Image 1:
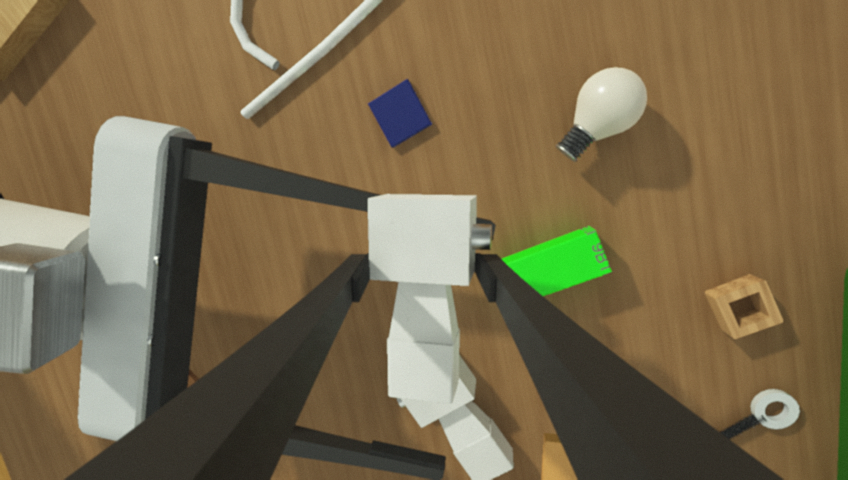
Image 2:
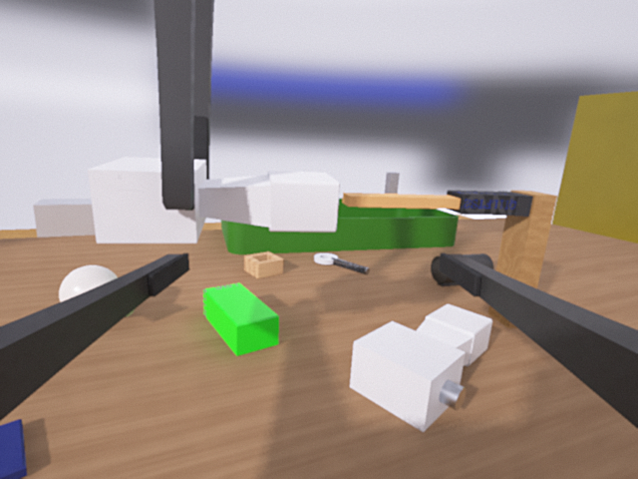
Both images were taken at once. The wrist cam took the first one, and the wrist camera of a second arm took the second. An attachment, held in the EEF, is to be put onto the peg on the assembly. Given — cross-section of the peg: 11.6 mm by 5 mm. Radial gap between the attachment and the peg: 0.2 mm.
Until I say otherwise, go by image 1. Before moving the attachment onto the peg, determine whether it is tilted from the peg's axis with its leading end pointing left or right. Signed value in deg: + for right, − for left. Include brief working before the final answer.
Leading end at (424, 388)
50 mm back along its center line: (424, 251)
If it were straight, that would be at (424, 251)
The difference has a component of 0.5 px right
At about 2.93 px/mm, that's 0.5 / 2.93 = 0.2 mm
Its tail end leans asin(0.2 / 50) = 0° that way
Answer: 0

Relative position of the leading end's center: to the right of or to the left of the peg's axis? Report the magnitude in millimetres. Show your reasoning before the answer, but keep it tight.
Leading end at (424, 388), peg at (561, 438)
Gap along the axis ≈ 18.6 mm
Pushed straight on, it lands at (424, 436)
Its miss has a component of 136.9 px left
Scale that way ≈ 2.81 px/mm
Offset = 136.9 / 2.81 = 48.7 mm
Answer: Left, 48.7 mm

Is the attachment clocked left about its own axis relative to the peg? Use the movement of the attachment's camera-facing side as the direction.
Yes

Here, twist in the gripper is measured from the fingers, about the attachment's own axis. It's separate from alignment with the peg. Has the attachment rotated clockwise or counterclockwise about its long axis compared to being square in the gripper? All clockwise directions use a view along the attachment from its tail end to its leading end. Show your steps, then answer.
Across its leading end, its midline runs from (394, 385) to (455, 392)
Square in the fingers, that would run from (392, 388) to (456, 388)
So it's rolled about 13° clockwise
Answer: Clockwise
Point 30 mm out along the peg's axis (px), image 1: (565, 360)
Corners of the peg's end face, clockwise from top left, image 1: (543, 432), (576, 435), (579, 444), (545, 441)
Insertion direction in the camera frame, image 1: [0.00, 0.98, 0.18]
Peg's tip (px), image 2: (345, 199)
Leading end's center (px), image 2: (330, 200)
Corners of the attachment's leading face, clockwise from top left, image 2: (325, 172), (340, 182), (336, 233), (322, 215)
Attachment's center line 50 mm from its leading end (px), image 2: (175, 196)
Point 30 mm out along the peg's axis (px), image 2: (282, 197)
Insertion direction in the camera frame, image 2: [0.98, 0.00, 0.18]
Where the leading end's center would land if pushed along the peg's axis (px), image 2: (382, 201)

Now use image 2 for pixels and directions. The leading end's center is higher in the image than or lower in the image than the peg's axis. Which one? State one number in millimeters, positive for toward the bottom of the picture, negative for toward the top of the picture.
0.7
